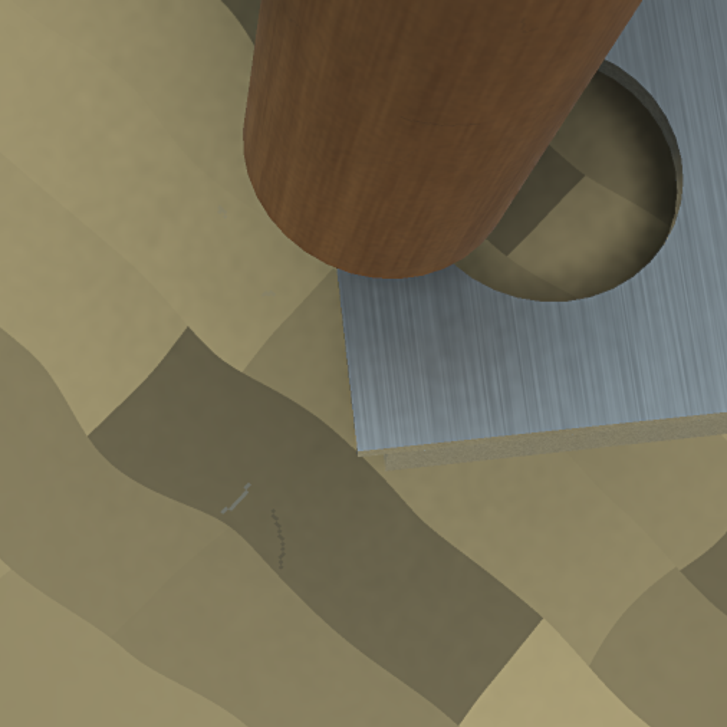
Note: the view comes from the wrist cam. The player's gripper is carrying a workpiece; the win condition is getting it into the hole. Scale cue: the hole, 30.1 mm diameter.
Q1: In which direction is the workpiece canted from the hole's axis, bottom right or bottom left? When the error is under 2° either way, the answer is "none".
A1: left
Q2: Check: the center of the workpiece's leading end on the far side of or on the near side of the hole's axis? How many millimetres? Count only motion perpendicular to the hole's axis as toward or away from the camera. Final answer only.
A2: near side, 8 mm
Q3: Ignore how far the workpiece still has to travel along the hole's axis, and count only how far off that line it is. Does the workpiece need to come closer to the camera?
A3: No.
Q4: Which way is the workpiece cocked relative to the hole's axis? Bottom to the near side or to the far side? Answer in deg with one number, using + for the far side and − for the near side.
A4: -2
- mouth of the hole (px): [547, 169]
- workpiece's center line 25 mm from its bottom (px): [427, 27]
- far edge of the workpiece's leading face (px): [399, 57]
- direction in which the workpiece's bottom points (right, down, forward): [-0.25, 0.22, 0.94]
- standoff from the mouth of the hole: 12 mm
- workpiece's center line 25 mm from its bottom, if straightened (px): [384, 23]
